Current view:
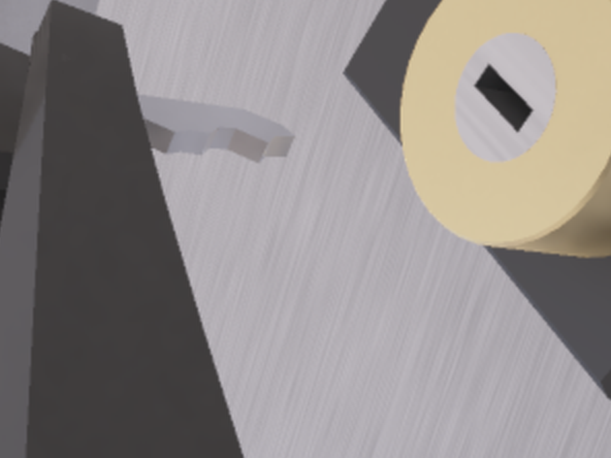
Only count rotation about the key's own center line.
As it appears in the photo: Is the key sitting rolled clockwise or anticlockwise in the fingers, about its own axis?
Anticlockwise

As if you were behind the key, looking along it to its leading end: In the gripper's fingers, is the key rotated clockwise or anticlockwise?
Anticlockwise
